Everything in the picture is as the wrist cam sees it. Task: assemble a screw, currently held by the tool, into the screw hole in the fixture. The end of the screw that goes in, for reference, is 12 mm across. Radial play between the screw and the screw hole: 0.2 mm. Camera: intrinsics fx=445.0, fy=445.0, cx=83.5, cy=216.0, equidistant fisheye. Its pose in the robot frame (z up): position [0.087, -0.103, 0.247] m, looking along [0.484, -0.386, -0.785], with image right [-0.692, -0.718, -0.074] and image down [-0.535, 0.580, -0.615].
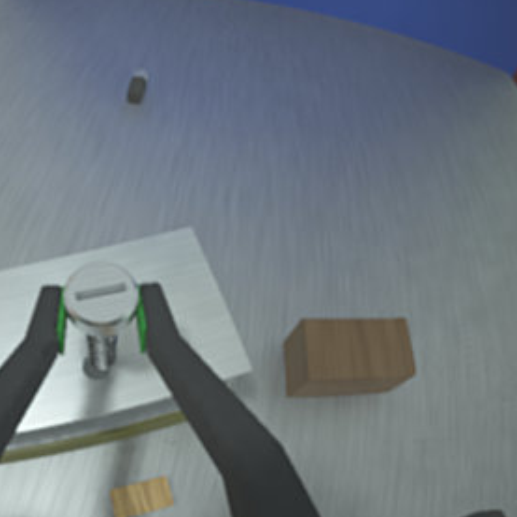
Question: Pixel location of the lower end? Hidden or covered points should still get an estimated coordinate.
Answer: x=102, y=357
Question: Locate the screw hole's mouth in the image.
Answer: x=96, y=365
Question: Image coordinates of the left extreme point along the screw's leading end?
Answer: x=88, y=358
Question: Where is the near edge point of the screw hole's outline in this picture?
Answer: x=98, y=379
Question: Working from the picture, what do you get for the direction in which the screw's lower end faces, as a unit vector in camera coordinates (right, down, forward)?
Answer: [0.04, 0.61, 0.79]
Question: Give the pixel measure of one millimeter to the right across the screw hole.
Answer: 2.4
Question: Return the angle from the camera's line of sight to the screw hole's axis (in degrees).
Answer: 19 degrees
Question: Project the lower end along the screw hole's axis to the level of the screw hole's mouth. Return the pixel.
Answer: x=102, y=357
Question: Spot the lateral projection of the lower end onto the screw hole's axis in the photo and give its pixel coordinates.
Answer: x=96, y=365
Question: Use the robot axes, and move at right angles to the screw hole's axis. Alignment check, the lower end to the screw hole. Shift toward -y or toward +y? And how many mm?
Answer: +y, 4 mm
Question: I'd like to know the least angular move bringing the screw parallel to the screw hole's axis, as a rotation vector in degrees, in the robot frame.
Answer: [-1, 1, 0]
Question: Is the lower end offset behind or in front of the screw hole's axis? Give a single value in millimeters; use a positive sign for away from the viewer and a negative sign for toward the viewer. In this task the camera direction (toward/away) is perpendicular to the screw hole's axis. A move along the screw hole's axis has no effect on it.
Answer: 4
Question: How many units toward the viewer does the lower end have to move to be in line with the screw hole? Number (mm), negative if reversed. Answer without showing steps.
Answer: 4
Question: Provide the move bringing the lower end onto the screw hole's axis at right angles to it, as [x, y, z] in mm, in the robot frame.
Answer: [-1.0, 4.4, 0.0]
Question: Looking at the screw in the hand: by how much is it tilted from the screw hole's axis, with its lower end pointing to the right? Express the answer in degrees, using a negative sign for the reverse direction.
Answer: -2
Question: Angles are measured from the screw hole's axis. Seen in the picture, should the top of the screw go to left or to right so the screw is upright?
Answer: left
